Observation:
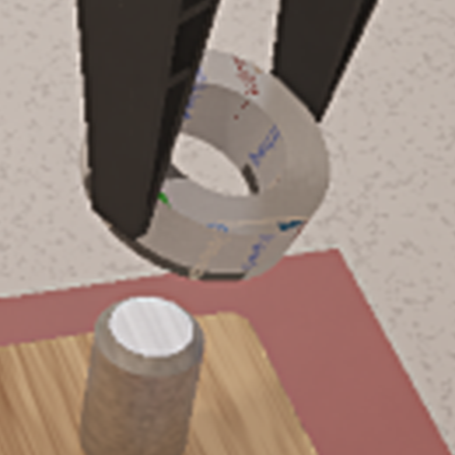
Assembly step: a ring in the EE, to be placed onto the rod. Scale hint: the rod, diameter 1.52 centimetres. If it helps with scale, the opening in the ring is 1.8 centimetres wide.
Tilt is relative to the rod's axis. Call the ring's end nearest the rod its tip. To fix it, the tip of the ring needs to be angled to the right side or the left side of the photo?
It needs to be angled to the right side.

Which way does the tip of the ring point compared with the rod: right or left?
Left

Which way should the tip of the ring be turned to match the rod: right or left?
Right

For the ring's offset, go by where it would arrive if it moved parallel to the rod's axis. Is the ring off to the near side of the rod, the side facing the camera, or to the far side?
near

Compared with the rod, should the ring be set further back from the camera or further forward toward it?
Further back

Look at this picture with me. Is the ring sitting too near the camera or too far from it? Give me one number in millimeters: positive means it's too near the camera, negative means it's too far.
+1 mm

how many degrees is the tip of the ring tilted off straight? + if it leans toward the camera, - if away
-6°

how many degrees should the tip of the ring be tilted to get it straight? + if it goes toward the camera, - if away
+6°

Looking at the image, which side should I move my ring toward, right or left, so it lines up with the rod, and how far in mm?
Left, 1 mm

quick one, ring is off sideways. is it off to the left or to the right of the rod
to the right

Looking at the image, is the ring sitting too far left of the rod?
No
